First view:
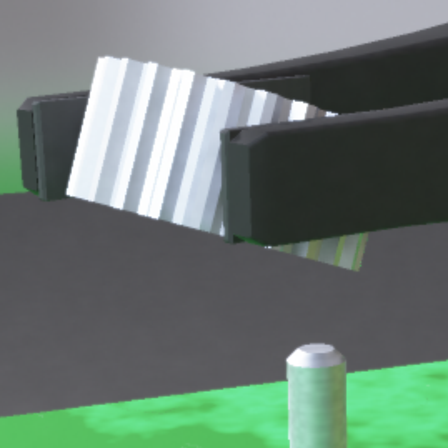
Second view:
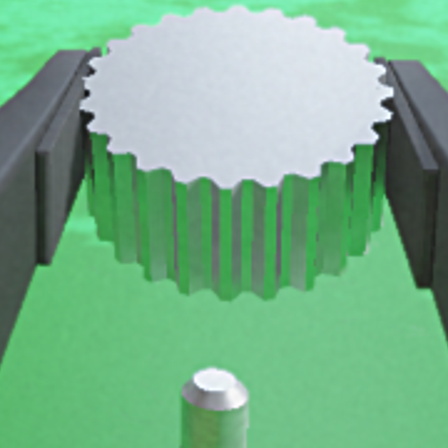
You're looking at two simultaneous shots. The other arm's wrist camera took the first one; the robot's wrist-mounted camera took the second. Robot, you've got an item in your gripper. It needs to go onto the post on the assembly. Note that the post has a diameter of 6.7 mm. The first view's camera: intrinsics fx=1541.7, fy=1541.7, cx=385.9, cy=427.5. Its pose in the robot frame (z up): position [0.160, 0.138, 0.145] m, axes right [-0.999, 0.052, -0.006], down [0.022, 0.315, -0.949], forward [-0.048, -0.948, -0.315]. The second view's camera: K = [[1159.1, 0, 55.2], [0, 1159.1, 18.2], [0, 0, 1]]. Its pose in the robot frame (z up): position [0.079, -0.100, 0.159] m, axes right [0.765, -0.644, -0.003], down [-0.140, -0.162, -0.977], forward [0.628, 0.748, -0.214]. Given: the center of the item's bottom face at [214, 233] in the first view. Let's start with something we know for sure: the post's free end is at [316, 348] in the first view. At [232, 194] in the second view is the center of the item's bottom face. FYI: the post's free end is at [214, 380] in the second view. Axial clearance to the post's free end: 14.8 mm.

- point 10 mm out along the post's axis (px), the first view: [314, 261]
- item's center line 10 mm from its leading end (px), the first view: [237, 140]
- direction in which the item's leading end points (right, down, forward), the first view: [-0.25, 0.96, 0.09]
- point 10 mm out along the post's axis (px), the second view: [217, 287]
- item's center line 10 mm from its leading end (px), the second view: [232, 120]
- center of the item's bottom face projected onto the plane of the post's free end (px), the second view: [228, 321]
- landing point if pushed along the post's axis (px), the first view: [220, 368]
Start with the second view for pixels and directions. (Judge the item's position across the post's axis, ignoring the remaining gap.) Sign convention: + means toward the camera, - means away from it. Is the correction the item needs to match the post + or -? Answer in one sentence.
The correction is +.
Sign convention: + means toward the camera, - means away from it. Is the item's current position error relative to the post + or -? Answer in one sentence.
The error is -.
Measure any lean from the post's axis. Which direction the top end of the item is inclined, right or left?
It is inclined to the left.
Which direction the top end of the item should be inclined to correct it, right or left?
It should be inclined to the right.
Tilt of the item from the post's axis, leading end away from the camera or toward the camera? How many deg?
away, 20 degrees
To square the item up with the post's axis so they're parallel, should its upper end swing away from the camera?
yes
